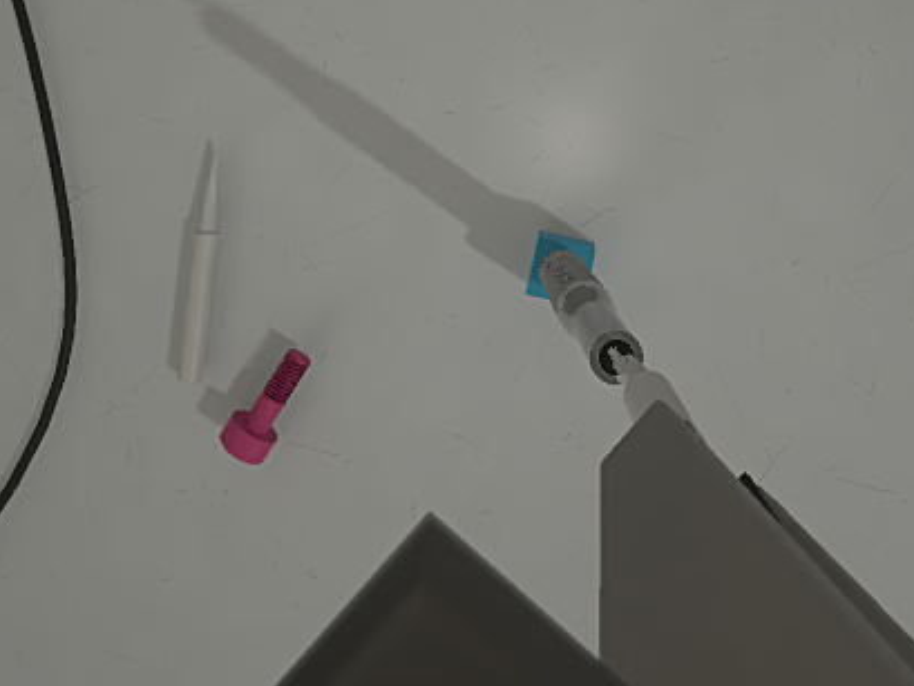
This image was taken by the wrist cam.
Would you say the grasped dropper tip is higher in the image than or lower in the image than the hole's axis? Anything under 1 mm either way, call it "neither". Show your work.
Leading end at [628, 357], hole at [616, 357]
Gap along the axis ≈ 1.7 mm
Pushed straight in, it lands at [627, 355]
Its miss has a component of 2.2 px up in the image
Scale that way ≈ 4.71 px/mm
Offset = 2.2 / 4.71 = 0.5 mm
Final answer: neither

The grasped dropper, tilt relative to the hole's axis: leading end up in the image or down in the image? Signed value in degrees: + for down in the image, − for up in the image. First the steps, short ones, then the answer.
Leading end at [628, 357]
30 mm back along its center line: [646, 392]
If it were straight, that would be at [655, 394]
The difference has a component of 1.8 px up in the image
At about 5.52 px/mm, that's 1.8 / 5.52 = 0.3 mm
Its tail end leans asin(0.3 / 30) = 1° that way, so its leading end points down in the image
Final answer: 1

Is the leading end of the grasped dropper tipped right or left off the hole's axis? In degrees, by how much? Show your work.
Leading end at [628, 357]
30 mm back along its center line: [646, 392]
If it were straight, that would be at [655, 394]
The difference has a component of 8.2 px left
At about 5.39 px/mm, that's 8.2 / 5.39 = 1.5 mm
Its tail end leans asin(1.5 / 30) = 3° that way, so its leading end points right
Final answer: Right, 3 degrees

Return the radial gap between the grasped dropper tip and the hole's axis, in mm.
2.5 mm
